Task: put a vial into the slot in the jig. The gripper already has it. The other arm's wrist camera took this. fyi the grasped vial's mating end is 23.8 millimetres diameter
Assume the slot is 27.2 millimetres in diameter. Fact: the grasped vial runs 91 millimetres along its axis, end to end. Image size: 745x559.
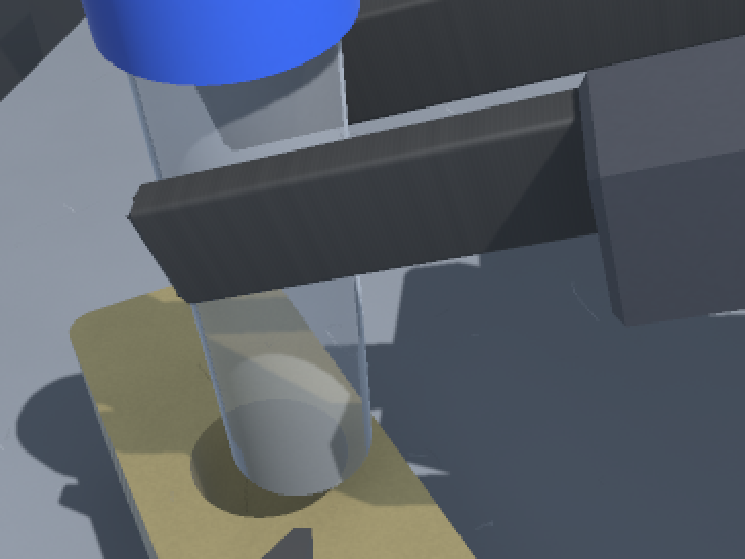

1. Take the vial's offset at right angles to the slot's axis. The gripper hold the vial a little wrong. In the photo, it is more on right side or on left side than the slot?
Right side
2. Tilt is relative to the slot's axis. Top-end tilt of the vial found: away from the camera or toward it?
The top end is tilted 7° toward the camera.
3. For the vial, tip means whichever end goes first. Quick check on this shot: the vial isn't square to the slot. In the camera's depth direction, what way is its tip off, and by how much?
Away from the camera, 7°
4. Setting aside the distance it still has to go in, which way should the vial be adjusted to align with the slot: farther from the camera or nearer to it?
Farther
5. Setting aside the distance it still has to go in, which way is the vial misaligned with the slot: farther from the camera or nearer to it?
Nearer
